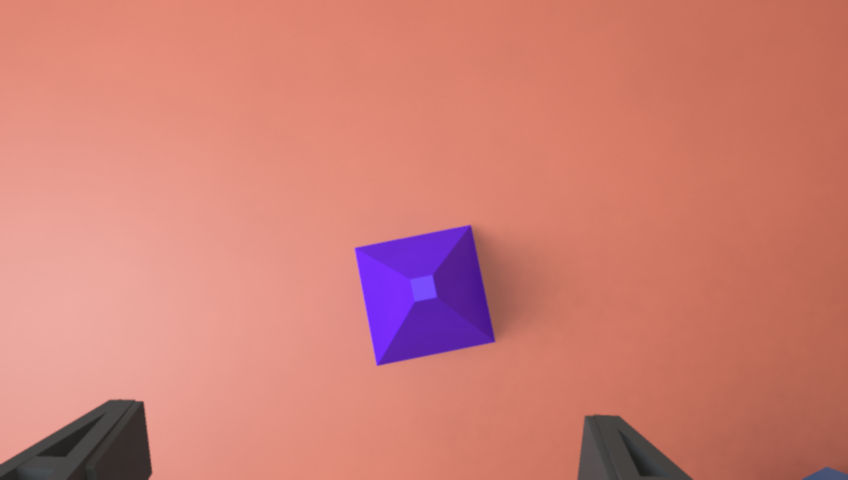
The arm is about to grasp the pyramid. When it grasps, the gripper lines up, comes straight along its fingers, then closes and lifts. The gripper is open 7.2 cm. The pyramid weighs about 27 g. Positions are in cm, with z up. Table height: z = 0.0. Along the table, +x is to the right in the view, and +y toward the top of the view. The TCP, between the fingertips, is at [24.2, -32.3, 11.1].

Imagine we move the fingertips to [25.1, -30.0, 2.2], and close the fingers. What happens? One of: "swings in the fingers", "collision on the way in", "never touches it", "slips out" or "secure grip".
secure grip

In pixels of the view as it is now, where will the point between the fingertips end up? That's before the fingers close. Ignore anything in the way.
[424, 310]

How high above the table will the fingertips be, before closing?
2.2 cm
